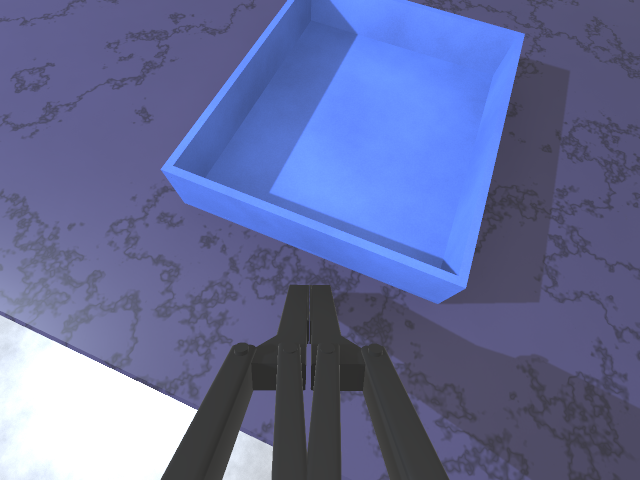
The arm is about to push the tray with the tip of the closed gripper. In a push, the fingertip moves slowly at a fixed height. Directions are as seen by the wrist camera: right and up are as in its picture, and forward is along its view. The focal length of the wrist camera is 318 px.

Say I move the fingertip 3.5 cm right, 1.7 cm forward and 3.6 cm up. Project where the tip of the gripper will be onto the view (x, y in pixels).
[380, 218]

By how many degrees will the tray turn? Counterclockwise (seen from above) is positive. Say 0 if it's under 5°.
11
